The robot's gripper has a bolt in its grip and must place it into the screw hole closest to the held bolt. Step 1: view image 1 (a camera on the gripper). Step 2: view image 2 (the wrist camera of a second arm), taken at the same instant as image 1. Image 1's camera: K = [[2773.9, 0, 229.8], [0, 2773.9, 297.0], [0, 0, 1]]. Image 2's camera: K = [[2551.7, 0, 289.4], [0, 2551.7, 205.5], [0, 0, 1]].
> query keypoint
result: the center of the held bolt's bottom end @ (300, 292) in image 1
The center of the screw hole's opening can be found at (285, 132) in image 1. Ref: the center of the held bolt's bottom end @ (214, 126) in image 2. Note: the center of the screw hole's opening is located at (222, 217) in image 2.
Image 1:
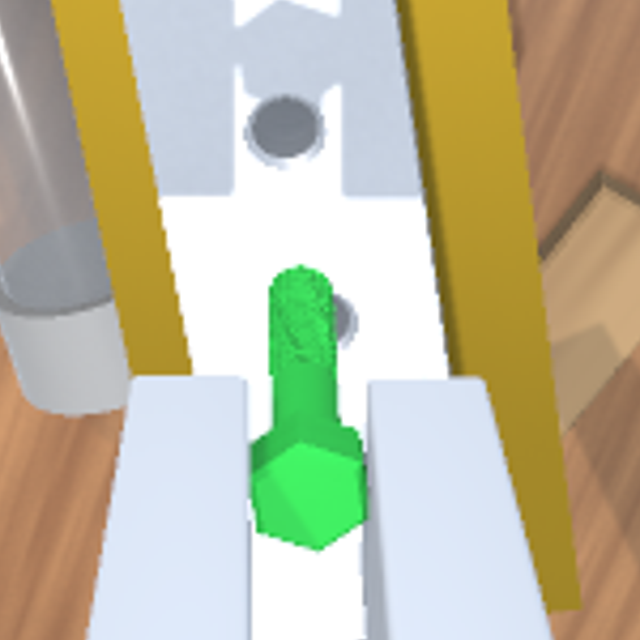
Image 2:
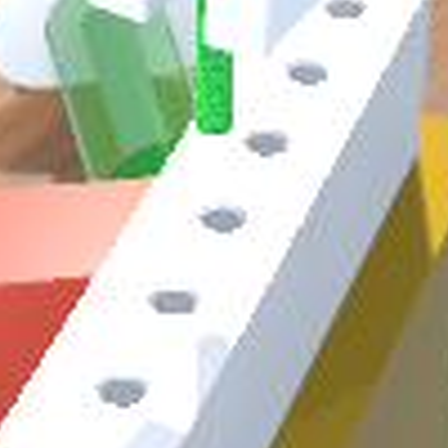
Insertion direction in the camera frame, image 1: [0.00, -0.49, 0.87]
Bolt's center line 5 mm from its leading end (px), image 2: (215, 87)
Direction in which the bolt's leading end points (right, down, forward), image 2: [-0.04, 0.79, 0.62]
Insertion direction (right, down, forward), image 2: [-0.04, 0.79, 0.62]
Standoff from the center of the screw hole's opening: 14.5 mm
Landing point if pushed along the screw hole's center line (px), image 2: (211, 237)
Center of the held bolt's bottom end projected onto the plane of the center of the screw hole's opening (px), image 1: (295, 182)
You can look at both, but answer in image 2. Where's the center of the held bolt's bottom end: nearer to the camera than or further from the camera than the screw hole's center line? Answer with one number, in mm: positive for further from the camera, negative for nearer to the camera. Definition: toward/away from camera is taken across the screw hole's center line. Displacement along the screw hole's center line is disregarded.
-3.5
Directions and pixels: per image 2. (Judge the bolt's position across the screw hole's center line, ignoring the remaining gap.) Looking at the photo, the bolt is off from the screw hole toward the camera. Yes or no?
Yes
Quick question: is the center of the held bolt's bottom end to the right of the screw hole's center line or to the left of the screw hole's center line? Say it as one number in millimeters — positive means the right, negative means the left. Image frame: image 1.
+0.5
